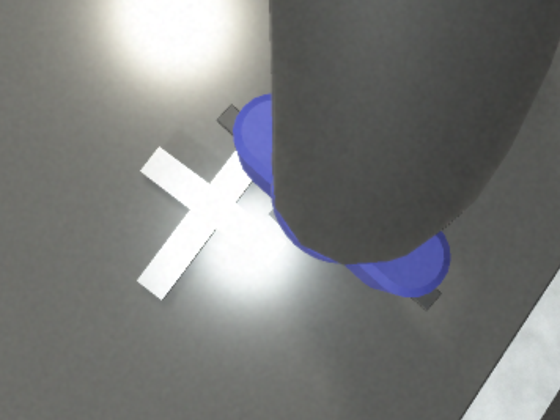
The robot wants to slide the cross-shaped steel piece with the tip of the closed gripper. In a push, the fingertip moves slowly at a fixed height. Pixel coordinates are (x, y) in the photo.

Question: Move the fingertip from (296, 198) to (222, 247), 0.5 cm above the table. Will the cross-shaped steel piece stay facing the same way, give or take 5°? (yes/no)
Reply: no
